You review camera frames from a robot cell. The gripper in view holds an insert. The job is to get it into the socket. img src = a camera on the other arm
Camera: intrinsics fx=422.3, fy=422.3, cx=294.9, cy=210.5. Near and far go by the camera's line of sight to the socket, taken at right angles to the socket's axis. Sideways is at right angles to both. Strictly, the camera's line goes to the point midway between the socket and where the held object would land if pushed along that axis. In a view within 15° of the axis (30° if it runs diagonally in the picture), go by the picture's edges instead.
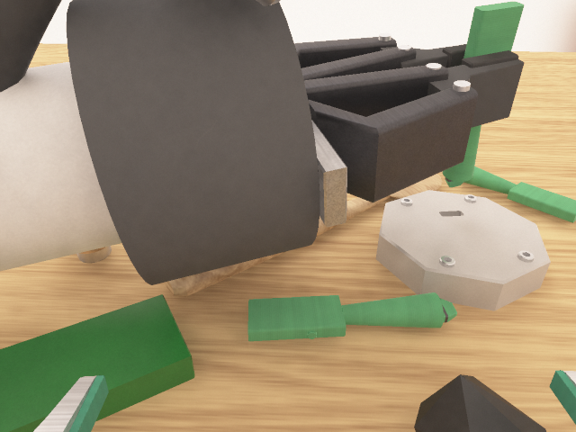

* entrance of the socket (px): (451, 213)
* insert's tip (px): (454, 185)
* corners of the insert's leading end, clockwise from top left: (448, 185), (458, 183), (461, 185), (450, 188)
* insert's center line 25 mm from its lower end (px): (467, 134)
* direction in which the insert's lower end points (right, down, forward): [0.04, 0.76, 0.65]
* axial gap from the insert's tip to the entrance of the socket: 14 mm
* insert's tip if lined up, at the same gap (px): (458, 185)
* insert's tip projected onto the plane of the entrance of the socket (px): (448, 213)
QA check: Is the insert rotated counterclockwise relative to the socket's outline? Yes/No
Yes
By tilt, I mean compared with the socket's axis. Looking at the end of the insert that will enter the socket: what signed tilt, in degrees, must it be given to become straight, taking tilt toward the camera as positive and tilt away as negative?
9.7°
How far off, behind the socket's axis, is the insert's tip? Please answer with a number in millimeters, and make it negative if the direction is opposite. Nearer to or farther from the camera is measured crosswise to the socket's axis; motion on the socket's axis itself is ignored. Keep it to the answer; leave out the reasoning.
-1
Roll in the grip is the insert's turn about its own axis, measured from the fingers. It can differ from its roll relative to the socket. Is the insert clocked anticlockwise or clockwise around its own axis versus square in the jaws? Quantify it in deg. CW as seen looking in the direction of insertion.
0.0°
